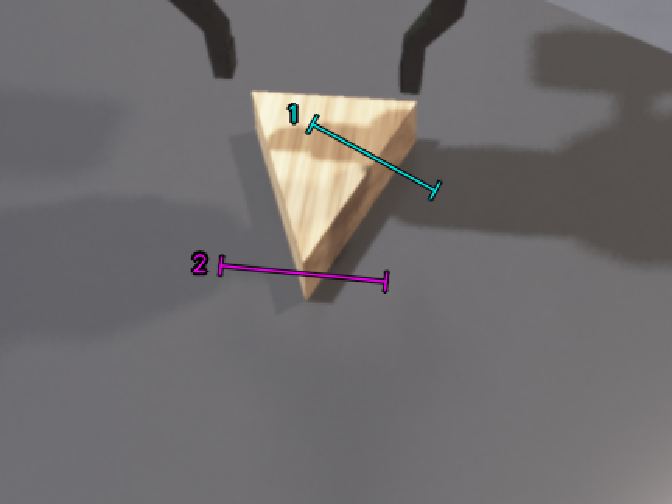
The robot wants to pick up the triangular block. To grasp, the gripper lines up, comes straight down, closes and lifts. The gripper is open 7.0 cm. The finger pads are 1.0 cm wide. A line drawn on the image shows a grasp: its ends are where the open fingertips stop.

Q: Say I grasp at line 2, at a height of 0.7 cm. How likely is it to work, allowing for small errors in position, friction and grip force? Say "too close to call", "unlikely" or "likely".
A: likely
